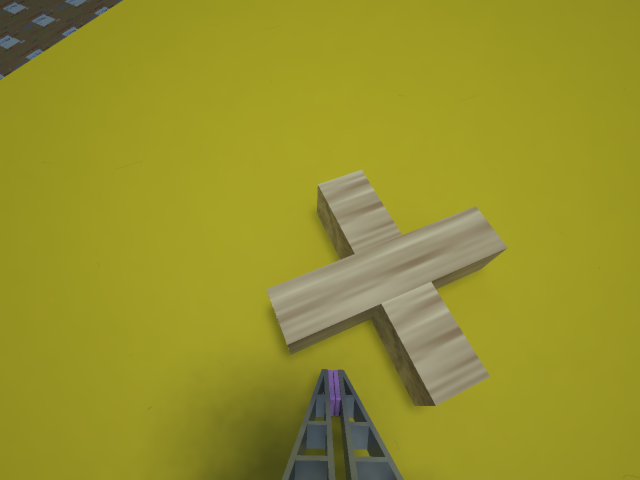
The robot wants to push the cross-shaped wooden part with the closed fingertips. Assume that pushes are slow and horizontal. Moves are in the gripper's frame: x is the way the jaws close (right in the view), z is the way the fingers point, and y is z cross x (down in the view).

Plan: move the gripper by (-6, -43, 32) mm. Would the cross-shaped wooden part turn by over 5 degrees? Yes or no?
Yes
